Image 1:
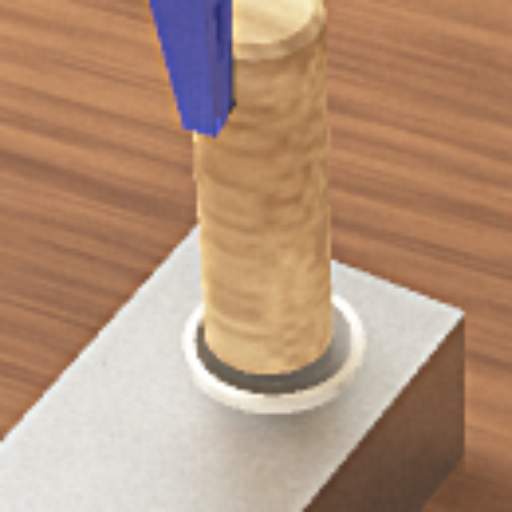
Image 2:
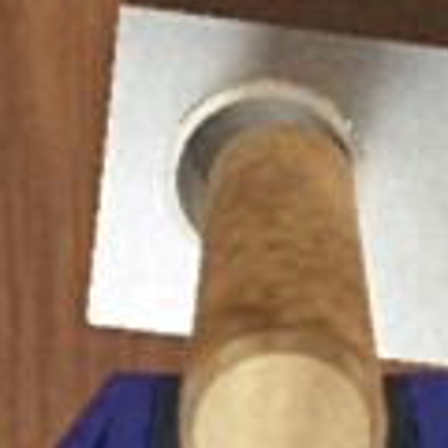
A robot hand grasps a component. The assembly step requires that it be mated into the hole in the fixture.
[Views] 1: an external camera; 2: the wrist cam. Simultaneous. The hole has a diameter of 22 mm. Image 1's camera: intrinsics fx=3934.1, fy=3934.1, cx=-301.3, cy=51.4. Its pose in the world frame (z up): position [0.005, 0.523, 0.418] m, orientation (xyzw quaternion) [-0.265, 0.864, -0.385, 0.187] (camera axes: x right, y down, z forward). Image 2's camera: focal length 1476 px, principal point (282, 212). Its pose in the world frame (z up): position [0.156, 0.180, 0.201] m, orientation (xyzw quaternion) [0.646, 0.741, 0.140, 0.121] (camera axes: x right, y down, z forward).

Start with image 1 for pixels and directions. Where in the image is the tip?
(268, 336)

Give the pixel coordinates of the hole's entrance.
(273, 339)

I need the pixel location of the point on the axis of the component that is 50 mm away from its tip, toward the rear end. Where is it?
(257, 61)

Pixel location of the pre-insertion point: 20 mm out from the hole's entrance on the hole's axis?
(269, 233)

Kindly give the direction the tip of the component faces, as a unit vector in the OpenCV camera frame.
[0.12, 0.76, 0.63]

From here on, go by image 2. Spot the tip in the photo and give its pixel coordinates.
(281, 187)

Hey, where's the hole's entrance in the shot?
(264, 182)

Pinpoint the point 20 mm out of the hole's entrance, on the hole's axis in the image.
(263, 244)

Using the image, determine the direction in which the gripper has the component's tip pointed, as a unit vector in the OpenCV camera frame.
[0.00, -0.36, 0.93]

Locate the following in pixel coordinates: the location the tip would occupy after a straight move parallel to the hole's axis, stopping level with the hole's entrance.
(281, 180)

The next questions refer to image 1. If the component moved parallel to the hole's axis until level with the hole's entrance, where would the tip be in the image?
(269, 349)

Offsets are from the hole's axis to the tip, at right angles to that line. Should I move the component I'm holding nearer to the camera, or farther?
I should move it farther.

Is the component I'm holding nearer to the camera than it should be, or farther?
It's nearer than it should be.

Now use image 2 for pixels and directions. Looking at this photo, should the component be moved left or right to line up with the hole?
It should be moved left.
